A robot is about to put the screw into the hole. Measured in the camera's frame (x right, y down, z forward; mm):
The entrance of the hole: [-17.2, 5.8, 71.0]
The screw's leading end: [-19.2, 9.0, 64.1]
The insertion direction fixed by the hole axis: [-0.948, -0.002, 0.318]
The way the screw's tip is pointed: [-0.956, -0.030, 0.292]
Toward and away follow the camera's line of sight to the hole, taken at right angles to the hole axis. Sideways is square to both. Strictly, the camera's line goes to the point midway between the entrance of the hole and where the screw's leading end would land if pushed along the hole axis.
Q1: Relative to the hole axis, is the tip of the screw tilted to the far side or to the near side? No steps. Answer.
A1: near side
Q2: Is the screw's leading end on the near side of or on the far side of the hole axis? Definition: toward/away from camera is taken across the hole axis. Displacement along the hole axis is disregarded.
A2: near side
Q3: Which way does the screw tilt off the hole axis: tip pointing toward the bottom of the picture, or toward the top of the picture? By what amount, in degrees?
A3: up, 1 degree
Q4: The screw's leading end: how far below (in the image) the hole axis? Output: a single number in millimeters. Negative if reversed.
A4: 4.1
